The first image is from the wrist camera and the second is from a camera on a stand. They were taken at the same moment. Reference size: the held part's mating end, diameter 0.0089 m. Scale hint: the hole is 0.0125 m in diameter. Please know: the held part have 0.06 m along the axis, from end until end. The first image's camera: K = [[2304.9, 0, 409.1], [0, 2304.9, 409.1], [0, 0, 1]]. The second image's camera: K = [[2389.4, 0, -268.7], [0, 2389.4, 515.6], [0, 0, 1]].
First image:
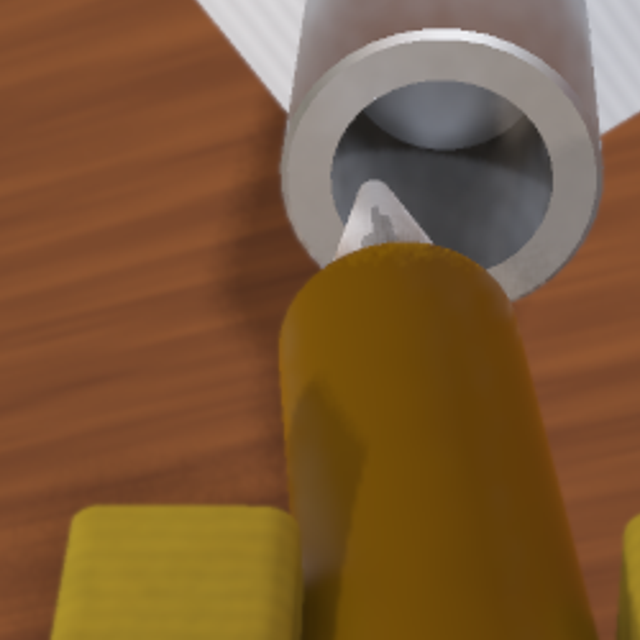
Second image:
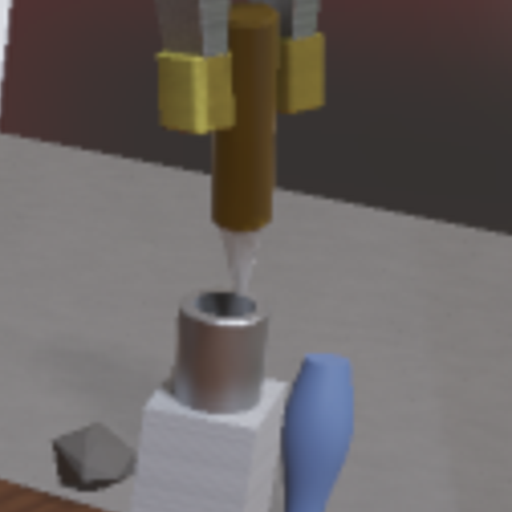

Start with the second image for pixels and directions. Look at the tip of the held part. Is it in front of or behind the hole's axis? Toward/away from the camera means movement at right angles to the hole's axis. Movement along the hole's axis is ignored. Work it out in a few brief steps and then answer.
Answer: The second image: tip at [239, 294], hole at [224, 304]
The first image: tip at [374, 194], hole at [441, 181]
Let g be the gap along the axis, d the offset away from the second image's camera, and s the offset to the right in the second image
s ≈ 2.7 mm
In the second image it looks 2.2 mm out along the axis: 0.92 g + 0.4 d = 2.2
In the first image it looks -3.7 mm across the axis (right is positive): -0.64 d - 0.76 s = -3.7
Solving: g = 1.3 mm, d = 2.6 mm
So: Behind
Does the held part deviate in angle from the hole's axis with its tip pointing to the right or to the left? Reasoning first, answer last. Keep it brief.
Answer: Tip at [239, 294]
50 mm back along its center line: [245, 62]
If it were straight, that would be at [262, 53]
The difference has a component of 16.7 px to the left
At about 5.36 px/mm, that's 16.7 / 5.36 = 3.1 mm
Its back end leans asin(3.1 / 50) = 4° that way, so its tip points to the right
So: Right
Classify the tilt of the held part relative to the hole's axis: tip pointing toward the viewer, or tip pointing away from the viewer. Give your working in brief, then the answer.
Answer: If it were straight, the held part would be seen about 67° from end-on
It's seen about 61° from end-on
Its back end leans 67 - 61 = 6° toward the viewer, so its tip points away from the viewer
So: Away
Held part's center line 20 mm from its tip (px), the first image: [404, 376]
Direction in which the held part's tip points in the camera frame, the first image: [-0.09, -0.52, 0.85]
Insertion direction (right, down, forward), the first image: [0.02, -0.55, 0.84]
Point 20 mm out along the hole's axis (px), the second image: [233, 211]
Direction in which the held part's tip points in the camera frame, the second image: [0.09, 0.83, 0.55]
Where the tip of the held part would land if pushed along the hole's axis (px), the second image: [239, 300]
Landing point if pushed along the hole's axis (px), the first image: [374, 183]
